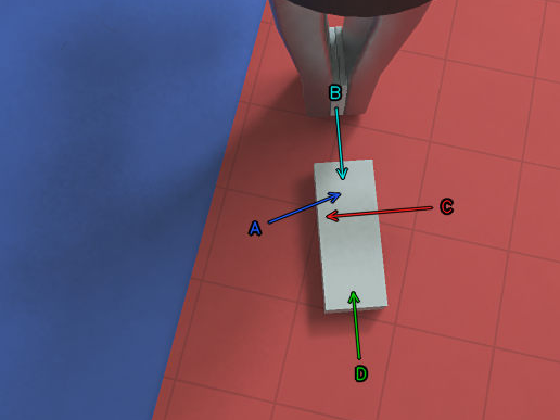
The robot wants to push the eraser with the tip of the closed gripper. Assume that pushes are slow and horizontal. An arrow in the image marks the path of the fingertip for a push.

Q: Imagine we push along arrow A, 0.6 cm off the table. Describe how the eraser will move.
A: It slides, and turns clockwise by about 30° (seen from above).
